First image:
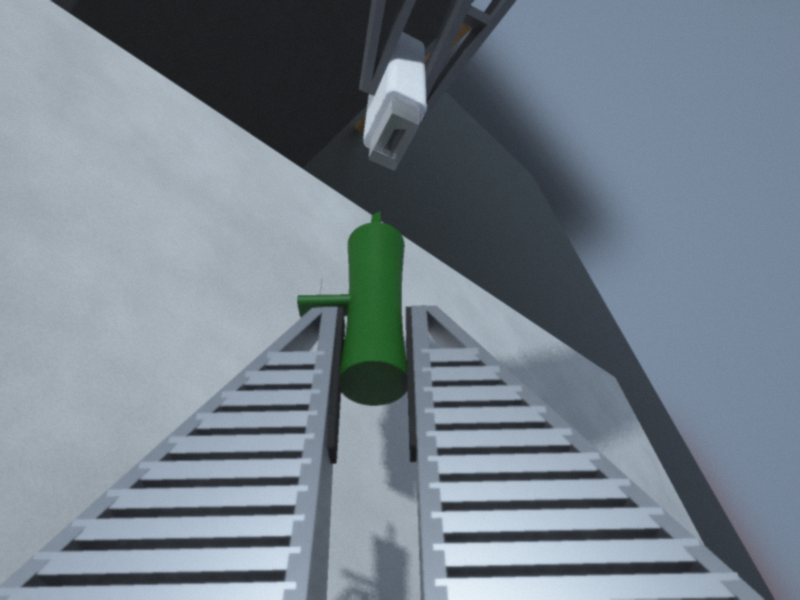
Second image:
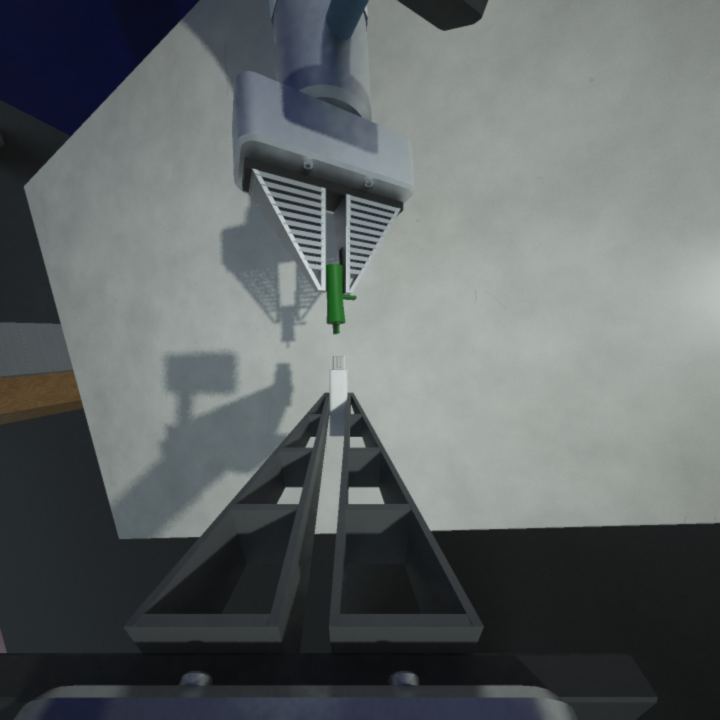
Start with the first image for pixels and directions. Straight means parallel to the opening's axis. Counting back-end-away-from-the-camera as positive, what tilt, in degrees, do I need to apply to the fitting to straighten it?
-3 degrees
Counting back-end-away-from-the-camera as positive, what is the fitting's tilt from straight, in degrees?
3 degrees
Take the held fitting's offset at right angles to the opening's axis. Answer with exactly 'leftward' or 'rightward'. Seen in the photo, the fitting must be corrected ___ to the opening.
rightward
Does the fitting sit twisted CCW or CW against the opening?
It sits twisted 27° CCW.
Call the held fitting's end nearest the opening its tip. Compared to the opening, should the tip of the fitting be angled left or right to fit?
Right.
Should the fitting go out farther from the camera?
No
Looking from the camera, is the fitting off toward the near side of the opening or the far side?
Far side
